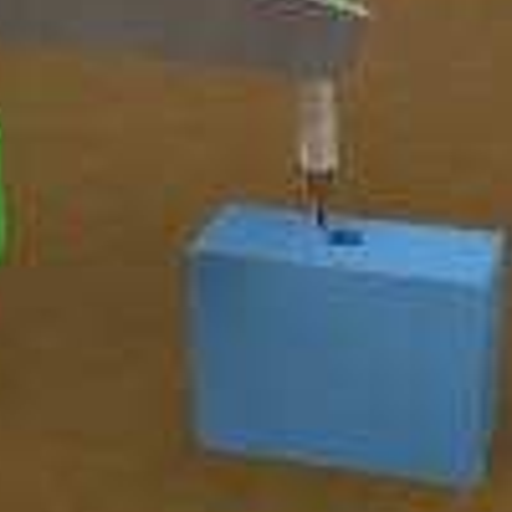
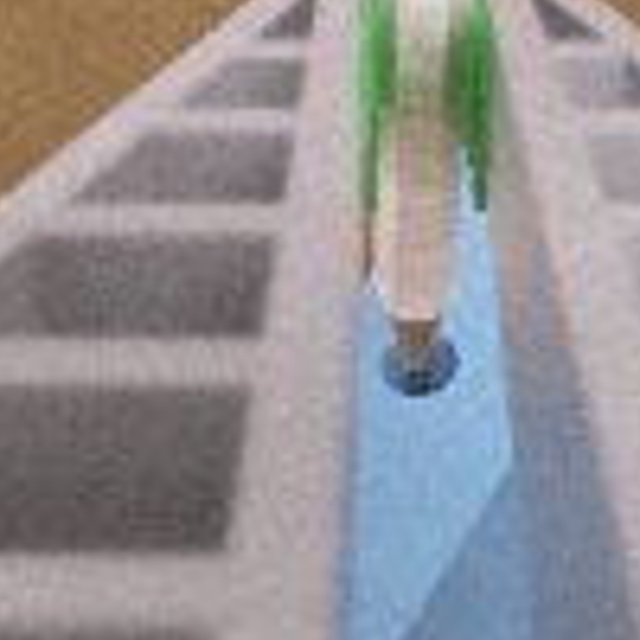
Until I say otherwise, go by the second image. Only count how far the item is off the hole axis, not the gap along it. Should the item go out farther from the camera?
Yes
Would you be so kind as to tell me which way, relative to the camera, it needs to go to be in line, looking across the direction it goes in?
Away from the camera
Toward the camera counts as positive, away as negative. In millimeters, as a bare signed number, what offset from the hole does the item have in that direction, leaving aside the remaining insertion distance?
4.2
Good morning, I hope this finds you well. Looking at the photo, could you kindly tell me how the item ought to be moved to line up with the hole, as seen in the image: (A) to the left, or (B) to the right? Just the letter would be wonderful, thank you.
B
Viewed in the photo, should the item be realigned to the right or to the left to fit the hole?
Right
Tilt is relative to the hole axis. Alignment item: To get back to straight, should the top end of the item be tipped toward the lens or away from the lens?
The top end should be tipped 8° away from the lens.
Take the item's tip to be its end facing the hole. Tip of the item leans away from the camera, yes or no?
Yes
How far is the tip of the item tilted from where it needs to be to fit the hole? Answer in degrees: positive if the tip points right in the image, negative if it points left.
-8°
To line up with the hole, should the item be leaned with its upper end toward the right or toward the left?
Its upper end should be leaned toward the left.
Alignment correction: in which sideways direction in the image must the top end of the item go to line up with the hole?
Left
